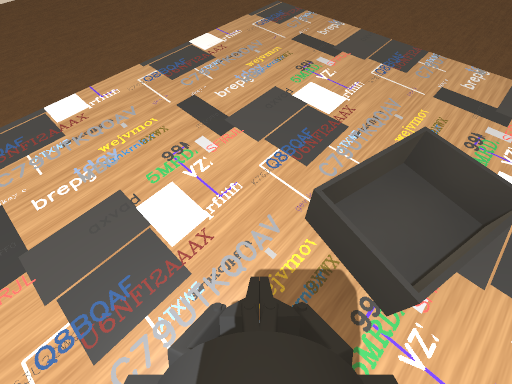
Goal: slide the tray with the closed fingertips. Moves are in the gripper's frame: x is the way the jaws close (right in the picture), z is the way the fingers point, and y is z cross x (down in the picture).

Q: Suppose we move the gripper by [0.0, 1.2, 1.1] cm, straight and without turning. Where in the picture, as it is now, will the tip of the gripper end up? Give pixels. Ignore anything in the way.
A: [259, 294]

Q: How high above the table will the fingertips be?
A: 1.9 cm

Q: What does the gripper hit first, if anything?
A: Nothing
